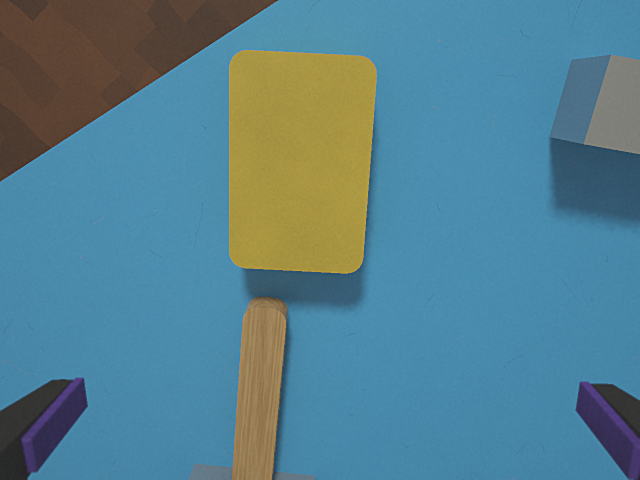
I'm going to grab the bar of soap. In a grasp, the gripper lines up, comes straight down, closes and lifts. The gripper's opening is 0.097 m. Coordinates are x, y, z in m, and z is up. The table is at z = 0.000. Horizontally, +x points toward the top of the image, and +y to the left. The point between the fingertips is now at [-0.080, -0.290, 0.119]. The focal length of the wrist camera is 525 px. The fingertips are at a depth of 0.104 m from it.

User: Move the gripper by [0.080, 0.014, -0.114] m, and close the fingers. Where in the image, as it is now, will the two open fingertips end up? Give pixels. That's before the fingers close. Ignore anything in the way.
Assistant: [161, 27] and [426, 25]

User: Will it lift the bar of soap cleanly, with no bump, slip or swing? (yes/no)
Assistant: no
